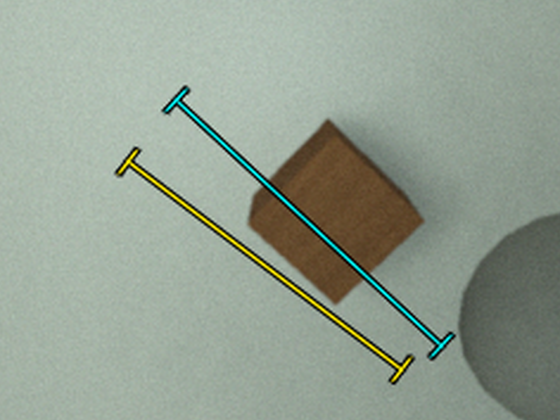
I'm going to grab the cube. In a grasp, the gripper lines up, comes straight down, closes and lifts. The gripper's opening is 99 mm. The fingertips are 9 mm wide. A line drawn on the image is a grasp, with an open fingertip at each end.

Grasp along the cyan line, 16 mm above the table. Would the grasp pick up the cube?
Yes.
